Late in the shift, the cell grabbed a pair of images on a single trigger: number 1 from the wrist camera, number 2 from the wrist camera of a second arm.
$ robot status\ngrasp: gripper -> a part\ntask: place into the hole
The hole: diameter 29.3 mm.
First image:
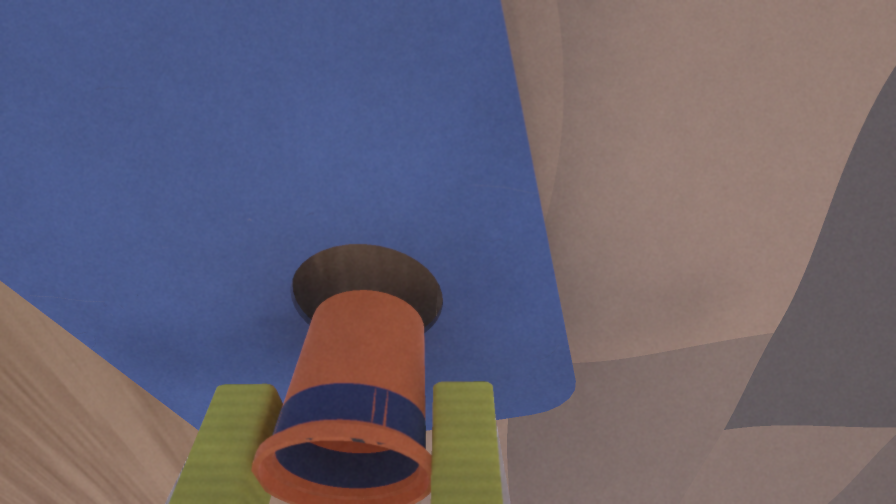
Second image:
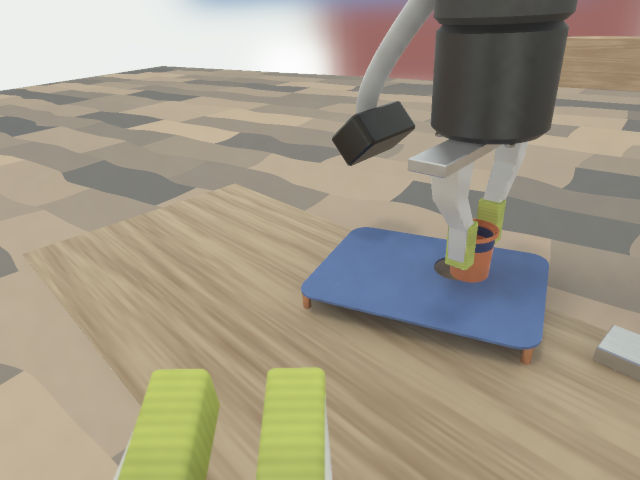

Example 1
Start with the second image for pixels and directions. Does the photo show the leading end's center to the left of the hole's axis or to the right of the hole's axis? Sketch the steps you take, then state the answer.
Leading end at (468, 272), hole at (457, 268)
Gap along the axis ≈ 0.2 mm
Pushed straight in, it lands at (468, 272)
Its miss has a component of 11.9 px to the right
Scale that way ≈ 1.67 px/mm
Offset = 11.9 / 1.67 = 7.1 mm
Answer: Right
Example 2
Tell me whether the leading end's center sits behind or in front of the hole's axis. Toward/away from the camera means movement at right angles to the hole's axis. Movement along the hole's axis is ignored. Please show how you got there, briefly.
The second image: leading end at (468, 272), hole at (457, 268)
The first image: leading end at (368, 328), hole at (367, 301)
Let g be the gap along the axis, d the offset away from the second image's camera, and s the offset to the right in the second image
s ≈ 7.1 mm
In the second image it looks -2.0 mm out along the axis: 0.86 g + 0.51 d - 0.01 s = -2.0
In the first image it looks 5.5 mm out along the axis: 0.75 g - 0.4 d + 0.53 s = 5.5
Solving: g = 0.2 mm, d = -4.0 mm
Answer: In front
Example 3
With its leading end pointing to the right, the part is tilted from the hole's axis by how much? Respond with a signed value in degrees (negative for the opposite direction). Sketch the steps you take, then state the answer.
Leading end at (468, 272)
10 mm back along its center line: (470, 258)
If it were straight, that would be at (470, 258)
The difference has a component of 0.0 px to the right
At about 1.72 px/mm, that's 0.0 / 1.72 = 0.0 mm
Its back end leans asin(0.0 / 10) = 0° that way
Answer: 0
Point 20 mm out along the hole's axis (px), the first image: (352, 392)
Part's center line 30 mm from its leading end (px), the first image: (345, 478)
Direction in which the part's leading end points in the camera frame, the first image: [-0.01, -0.66, 0.75]
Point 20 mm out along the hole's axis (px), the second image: (460, 240)
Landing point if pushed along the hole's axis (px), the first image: (368, 327)
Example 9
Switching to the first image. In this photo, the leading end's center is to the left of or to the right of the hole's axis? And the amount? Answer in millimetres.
Right, 1.1 mm
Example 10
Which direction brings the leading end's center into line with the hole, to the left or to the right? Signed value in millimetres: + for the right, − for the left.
-1.1
